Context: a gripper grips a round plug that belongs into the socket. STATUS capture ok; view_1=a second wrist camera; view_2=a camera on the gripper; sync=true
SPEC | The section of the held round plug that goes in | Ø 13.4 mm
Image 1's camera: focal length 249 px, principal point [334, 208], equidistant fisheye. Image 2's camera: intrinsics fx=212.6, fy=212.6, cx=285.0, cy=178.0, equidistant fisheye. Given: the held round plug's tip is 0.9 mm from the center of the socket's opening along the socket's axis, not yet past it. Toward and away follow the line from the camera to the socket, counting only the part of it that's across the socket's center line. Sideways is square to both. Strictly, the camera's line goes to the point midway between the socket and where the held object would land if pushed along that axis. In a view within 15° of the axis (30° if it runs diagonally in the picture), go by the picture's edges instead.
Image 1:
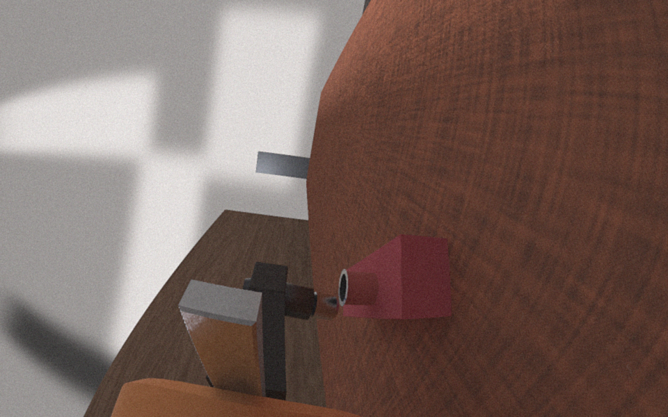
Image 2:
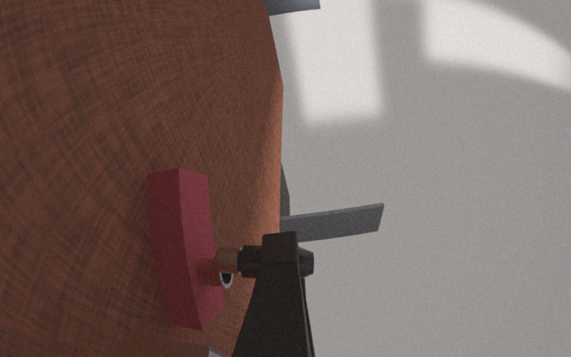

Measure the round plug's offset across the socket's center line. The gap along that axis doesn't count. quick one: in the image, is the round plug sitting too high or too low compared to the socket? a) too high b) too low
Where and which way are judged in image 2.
a
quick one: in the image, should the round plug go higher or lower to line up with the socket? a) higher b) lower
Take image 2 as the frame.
b
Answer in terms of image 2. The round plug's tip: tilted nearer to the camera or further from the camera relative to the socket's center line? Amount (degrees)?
nearer, 7°
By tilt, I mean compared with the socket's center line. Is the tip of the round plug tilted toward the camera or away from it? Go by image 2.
toward
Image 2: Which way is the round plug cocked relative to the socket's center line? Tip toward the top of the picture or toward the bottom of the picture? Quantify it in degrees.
up, 6°
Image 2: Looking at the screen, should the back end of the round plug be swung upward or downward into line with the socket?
upward
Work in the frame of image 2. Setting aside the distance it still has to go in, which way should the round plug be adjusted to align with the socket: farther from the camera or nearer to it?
Farther
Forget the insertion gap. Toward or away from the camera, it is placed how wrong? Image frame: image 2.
Too much toward the camera
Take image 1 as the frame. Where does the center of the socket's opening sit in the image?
[342, 287]
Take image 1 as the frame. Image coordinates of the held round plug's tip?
[335, 308]
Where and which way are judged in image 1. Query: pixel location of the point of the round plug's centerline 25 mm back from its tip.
[287, 299]
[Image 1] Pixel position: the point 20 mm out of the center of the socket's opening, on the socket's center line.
[301, 284]
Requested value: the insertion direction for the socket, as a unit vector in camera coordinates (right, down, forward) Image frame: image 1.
[0.98, 0.13, 0.17]
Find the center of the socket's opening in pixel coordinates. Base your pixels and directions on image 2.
[226, 272]
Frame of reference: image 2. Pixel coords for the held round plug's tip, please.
[217, 259]
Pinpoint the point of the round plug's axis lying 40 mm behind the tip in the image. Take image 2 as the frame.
[297, 263]
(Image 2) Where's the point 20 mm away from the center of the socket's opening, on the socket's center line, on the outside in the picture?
[261, 271]
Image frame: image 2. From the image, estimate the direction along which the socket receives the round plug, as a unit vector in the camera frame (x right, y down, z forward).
[-0.98, 0.13, 0.12]
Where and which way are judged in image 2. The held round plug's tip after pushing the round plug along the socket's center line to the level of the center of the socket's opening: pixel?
[216, 259]
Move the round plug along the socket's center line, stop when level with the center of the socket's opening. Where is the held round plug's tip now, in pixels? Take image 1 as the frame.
[337, 308]
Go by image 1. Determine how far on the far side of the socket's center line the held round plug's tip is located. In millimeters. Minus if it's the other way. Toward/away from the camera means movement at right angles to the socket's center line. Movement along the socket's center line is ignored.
9
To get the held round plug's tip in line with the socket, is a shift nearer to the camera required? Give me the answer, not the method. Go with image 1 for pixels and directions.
yes
